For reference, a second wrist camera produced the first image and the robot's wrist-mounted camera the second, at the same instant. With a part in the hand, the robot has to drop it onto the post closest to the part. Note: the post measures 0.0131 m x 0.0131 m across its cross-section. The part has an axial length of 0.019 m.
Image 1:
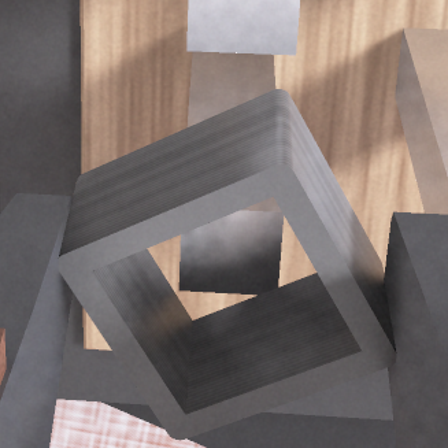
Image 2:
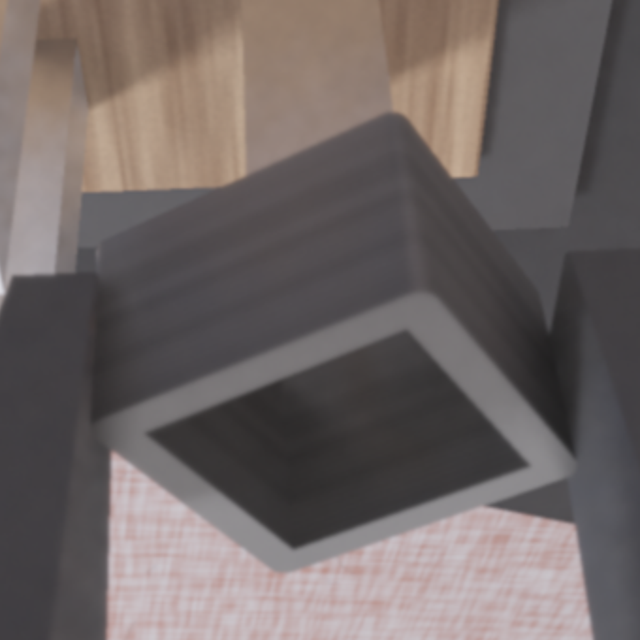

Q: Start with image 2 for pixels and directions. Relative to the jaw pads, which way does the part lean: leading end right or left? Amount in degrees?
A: 1° left
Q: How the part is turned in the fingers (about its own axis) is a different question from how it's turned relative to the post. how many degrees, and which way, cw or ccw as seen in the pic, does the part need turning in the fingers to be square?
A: 30° cw
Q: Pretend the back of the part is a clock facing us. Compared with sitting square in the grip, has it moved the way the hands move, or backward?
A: It has moved backward, 30°.
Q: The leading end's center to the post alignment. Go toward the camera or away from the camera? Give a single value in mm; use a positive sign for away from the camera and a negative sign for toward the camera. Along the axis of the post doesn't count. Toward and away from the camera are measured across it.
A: -5
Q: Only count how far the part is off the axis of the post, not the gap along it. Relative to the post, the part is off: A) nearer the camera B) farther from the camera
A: B
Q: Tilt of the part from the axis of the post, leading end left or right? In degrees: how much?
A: 1° left
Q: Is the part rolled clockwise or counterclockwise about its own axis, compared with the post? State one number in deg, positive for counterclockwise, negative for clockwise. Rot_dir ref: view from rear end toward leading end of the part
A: 30
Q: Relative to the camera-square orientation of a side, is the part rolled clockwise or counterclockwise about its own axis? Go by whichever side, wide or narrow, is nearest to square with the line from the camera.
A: counterclockwise
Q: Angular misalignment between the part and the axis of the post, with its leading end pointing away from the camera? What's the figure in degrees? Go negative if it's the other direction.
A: 0
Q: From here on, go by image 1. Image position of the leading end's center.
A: (230, 223)
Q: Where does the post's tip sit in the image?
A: (230, 252)
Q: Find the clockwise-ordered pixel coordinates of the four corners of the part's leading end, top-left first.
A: (72, 176), (284, 83), (386, 269), (182, 347)
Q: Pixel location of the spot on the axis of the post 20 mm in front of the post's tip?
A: (229, 350)
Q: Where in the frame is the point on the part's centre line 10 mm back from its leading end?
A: (228, 268)
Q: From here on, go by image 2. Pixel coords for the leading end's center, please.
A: (327, 271)
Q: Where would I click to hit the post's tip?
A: (324, 231)
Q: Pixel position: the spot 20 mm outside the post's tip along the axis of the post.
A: (339, 426)
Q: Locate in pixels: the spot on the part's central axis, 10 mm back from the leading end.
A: (336, 362)
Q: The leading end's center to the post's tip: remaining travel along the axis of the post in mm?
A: 0 mm
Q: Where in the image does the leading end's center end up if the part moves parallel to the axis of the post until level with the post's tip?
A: (326, 266)
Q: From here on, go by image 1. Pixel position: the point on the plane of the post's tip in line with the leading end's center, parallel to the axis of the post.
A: (230, 221)
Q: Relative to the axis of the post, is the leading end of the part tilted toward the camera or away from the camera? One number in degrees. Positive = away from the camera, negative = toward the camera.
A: 0
